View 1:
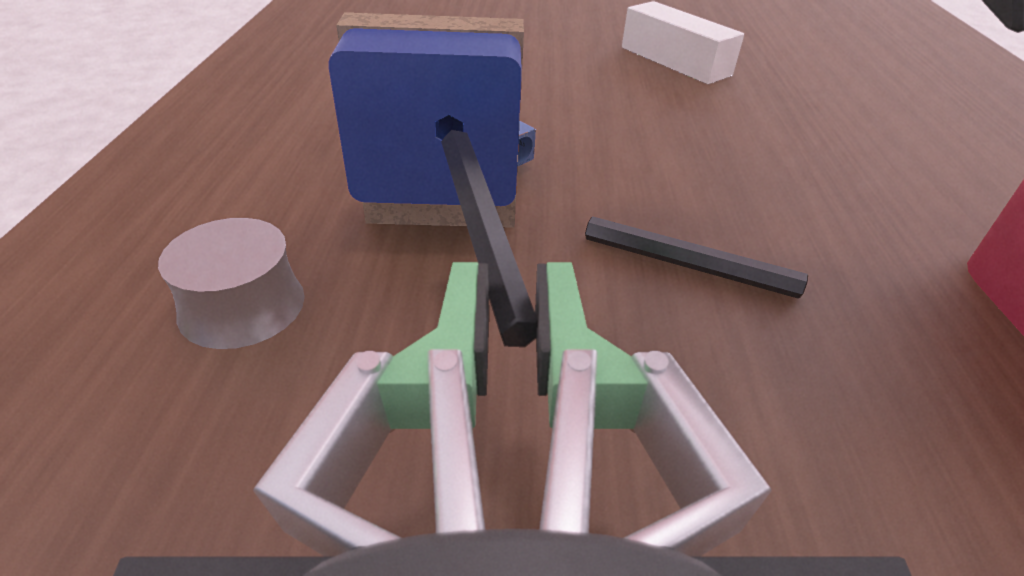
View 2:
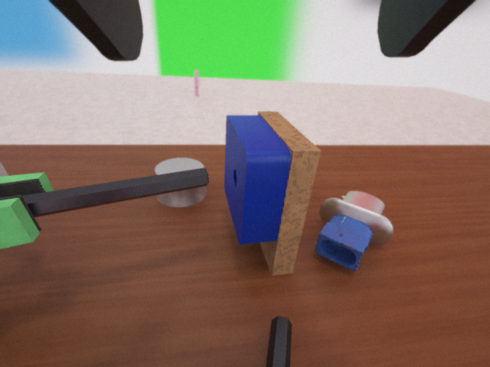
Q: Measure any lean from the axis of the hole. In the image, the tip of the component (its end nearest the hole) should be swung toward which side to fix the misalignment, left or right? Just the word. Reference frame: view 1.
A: right

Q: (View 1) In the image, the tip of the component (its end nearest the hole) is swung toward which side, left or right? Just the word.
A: left

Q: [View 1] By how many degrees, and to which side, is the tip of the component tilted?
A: 13° to the left

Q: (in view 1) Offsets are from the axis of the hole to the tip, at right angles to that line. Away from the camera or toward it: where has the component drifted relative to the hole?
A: Toward it

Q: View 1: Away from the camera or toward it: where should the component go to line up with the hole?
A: Away from it

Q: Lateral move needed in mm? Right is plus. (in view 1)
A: -2.8 mm

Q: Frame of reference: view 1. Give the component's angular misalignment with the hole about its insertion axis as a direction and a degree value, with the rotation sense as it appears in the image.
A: anticlockwise 14 deg
